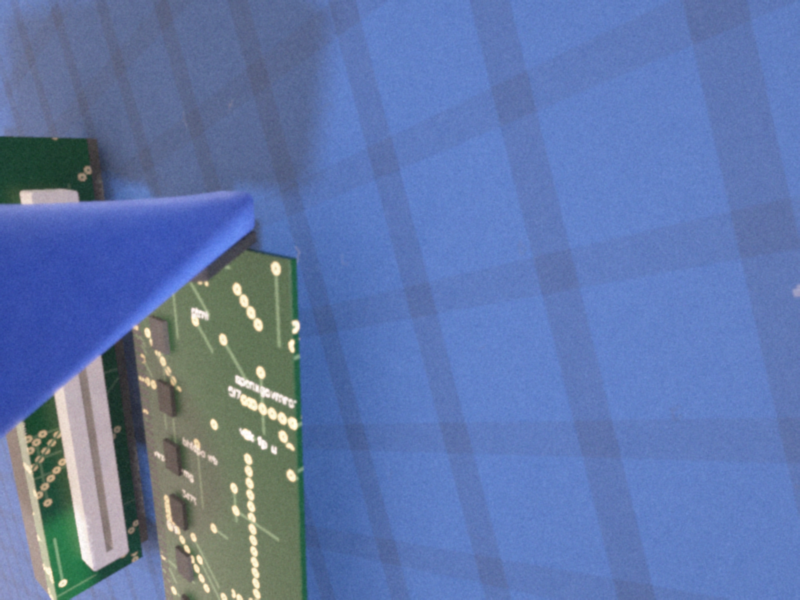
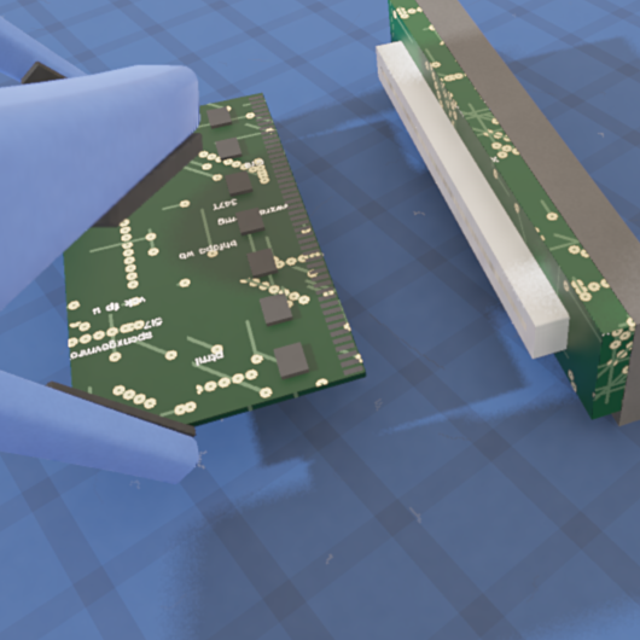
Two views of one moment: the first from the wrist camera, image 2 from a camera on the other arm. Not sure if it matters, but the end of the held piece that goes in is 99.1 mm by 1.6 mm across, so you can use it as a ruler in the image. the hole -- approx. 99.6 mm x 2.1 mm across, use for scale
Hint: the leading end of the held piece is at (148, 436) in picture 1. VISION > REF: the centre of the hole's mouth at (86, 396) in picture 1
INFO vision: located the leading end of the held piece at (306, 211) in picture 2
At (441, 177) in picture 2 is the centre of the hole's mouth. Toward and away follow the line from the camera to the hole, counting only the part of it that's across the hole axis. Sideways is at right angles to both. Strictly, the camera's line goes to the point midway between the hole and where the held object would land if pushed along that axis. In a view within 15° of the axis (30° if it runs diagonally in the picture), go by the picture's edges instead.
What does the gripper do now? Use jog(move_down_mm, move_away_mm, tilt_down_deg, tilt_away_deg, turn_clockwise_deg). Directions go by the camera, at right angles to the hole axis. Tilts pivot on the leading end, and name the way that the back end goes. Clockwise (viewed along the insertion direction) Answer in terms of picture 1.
jog(0.0, 0.0, 0, 0, 0)
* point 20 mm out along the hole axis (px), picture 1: (122, 420)
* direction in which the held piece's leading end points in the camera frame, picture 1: [-0.79, -0.19, 0.58]
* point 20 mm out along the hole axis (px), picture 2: (359, 198)
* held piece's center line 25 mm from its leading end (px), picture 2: (194, 238)
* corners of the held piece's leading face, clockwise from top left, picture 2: (264, 97), (362, 361), (363, 366), (265, 102)
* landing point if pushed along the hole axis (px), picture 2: (441, 177)
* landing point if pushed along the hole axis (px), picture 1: (86, 396)

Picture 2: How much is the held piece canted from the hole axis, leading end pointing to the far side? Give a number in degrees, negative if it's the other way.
0.1
